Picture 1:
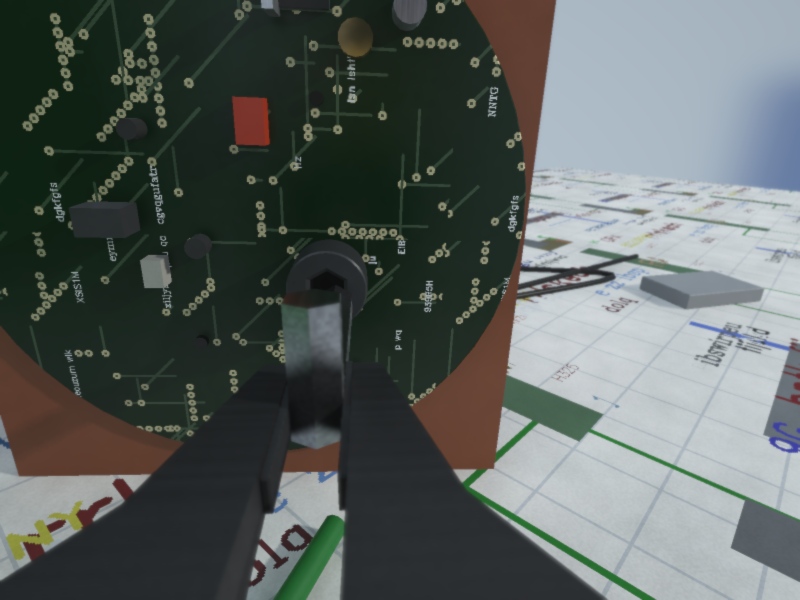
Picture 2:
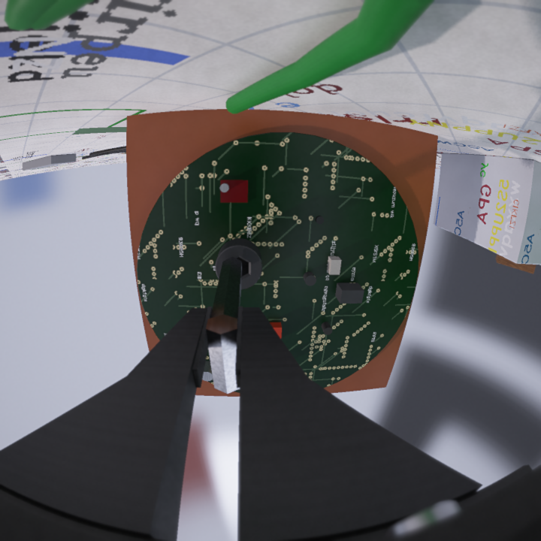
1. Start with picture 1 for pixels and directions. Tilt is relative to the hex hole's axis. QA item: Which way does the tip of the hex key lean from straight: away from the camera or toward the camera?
The tip leans 2° away from the camera.

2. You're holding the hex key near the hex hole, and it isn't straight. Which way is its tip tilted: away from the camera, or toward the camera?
away

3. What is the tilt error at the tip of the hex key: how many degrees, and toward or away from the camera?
2° away from the camera

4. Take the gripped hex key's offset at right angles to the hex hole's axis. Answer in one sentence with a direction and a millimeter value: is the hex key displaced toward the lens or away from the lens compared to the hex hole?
It is displaced 1 mm away from the lens.

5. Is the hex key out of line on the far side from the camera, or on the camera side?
On the far side from the camera, 1 mm.

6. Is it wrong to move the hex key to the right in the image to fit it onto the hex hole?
Yes

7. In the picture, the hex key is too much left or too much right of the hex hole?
Too much right

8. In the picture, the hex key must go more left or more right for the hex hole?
More left
